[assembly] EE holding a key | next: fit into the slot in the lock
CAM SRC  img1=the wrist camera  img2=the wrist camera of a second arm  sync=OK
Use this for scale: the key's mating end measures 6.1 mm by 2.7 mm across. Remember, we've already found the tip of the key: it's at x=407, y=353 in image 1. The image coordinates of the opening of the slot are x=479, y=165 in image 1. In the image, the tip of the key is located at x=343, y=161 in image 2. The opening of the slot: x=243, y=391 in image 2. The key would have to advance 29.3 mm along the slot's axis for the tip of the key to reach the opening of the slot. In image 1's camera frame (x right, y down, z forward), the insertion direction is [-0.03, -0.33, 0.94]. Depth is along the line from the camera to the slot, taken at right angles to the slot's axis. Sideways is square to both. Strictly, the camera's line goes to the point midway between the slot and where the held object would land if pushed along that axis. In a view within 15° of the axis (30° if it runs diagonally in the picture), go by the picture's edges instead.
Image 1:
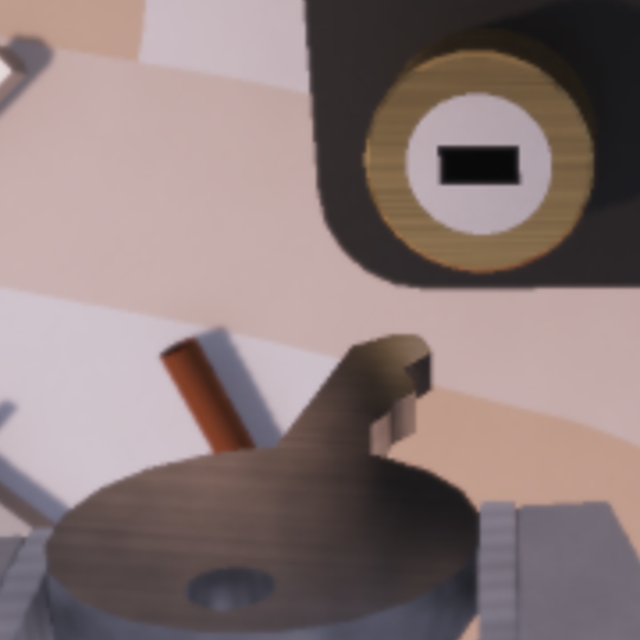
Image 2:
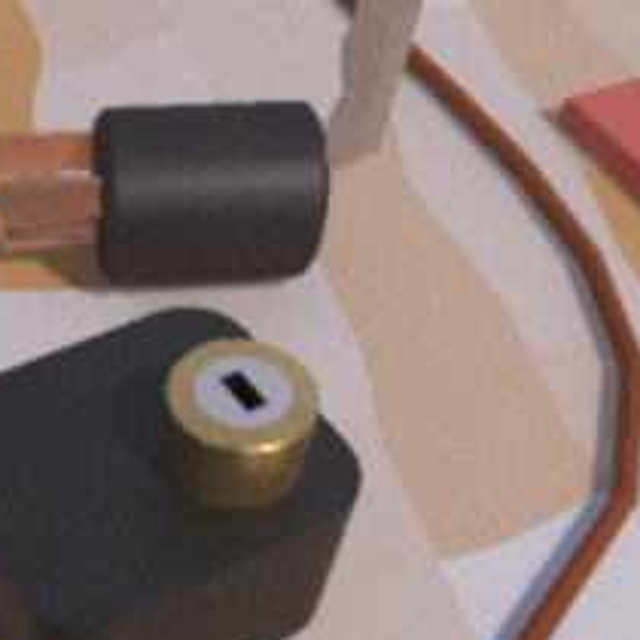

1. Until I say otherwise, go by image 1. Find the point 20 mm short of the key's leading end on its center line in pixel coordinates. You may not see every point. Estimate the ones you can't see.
x=331, y=470

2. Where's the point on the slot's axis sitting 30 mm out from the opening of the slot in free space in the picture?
x=439, y=283

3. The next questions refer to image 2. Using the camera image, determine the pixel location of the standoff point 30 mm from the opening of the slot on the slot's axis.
x=286, y=155

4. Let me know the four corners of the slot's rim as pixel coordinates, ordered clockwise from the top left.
x=217, y=378, x=239, y=369, x=269, y=404, x=247, y=413

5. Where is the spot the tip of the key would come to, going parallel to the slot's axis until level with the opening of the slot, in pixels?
x=289, y=389

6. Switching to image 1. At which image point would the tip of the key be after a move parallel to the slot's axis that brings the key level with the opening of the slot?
x=452, y=225

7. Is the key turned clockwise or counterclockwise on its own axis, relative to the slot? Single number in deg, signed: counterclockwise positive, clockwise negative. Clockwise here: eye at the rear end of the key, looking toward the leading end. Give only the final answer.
-3

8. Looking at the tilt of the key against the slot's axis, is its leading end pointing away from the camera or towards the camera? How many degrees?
1 deg away

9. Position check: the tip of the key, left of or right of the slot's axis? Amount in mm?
0 mm

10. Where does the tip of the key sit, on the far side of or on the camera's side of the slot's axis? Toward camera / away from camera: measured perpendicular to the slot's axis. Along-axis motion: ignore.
Far side

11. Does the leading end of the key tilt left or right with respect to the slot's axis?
Right

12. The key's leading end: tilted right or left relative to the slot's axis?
Right
